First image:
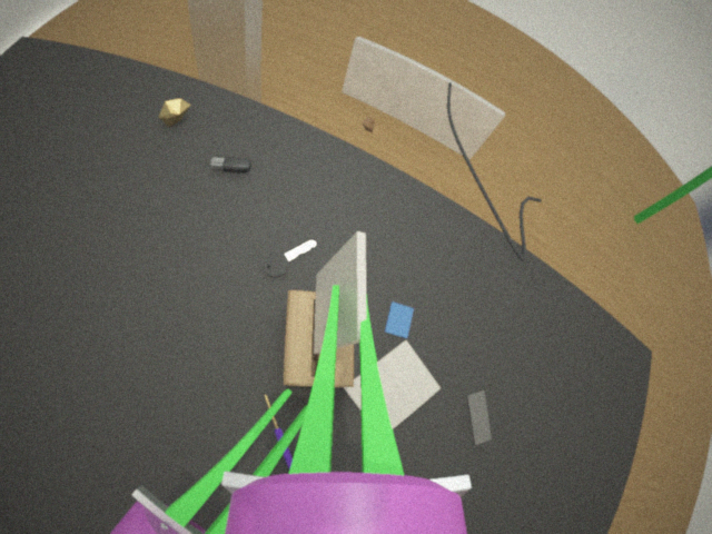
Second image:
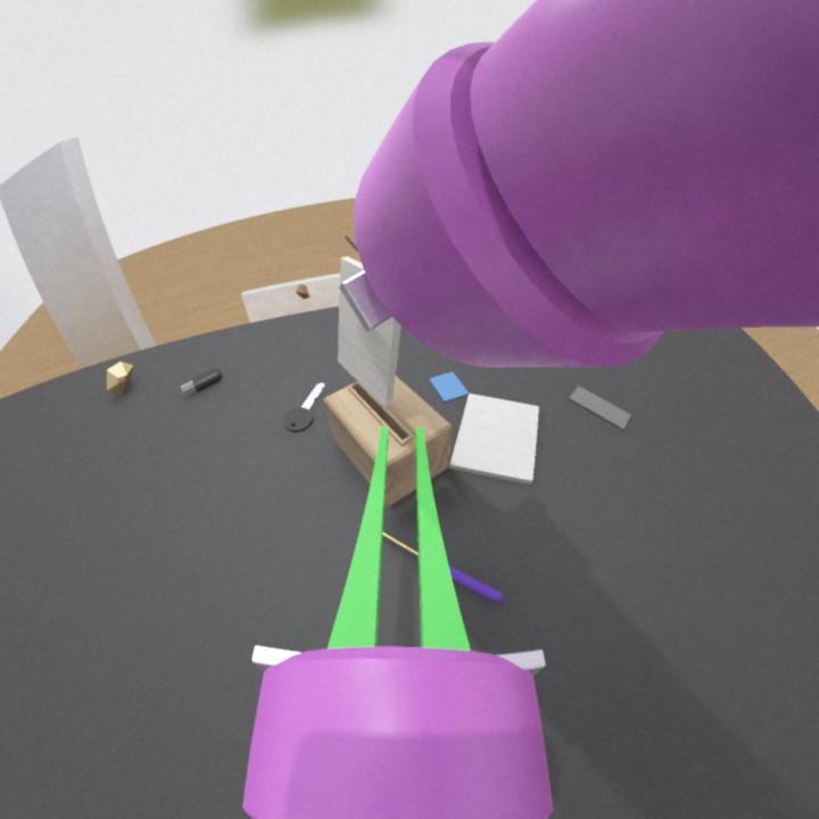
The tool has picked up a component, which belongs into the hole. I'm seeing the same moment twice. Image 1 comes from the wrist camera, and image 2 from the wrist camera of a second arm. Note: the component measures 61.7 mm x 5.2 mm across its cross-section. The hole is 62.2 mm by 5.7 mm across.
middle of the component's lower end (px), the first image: [318, 313]
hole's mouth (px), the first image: [315, 337]
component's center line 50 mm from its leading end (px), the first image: [342, 296]
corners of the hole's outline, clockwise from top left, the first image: [313, 298], [320, 299], [318, 377], [310, 376]
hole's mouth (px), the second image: [378, 409]
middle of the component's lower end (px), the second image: [362, 381]
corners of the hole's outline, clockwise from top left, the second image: [351, 386], [357, 383], [409, 435], [402, 440]
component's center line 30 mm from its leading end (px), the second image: [365, 342]
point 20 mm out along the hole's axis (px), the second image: [375, 387]
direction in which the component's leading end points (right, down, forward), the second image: [-0.11, 0.79, 0.61]
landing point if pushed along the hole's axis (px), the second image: [365, 395]
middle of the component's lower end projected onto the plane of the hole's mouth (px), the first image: [316, 316]
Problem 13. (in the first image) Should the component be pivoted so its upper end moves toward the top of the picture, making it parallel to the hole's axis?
no
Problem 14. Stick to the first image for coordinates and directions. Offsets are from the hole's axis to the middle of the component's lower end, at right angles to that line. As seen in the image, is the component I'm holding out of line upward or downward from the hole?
upward
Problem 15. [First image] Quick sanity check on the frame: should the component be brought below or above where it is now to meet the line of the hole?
Below
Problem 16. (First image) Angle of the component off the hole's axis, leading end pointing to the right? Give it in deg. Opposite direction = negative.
-12
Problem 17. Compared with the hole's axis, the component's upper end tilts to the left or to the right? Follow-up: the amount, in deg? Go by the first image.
right, 12°
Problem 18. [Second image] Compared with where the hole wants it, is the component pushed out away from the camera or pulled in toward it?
Pushed out
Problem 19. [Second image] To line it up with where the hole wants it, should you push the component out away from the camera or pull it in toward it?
Pull in
